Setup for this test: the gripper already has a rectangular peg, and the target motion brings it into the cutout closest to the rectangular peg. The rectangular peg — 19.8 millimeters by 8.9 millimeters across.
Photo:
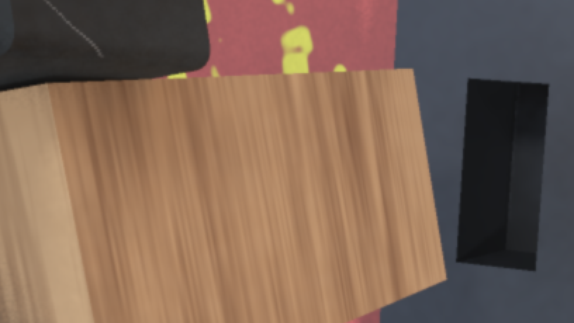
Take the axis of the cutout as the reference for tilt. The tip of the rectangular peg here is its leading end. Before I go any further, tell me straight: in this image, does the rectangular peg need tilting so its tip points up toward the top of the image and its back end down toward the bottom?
No

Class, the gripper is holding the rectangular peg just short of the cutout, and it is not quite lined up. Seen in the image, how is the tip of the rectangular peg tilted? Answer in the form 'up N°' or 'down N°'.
up 3.4°

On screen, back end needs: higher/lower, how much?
Higher, 3.4°

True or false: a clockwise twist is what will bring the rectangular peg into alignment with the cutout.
True

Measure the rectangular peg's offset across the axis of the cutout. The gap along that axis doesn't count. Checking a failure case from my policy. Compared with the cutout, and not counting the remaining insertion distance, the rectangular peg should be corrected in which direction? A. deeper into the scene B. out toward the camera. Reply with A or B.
B

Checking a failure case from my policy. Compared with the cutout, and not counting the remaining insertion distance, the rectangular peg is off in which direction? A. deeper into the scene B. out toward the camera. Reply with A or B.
A

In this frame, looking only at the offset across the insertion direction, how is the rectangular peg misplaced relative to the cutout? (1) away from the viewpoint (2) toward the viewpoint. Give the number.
1
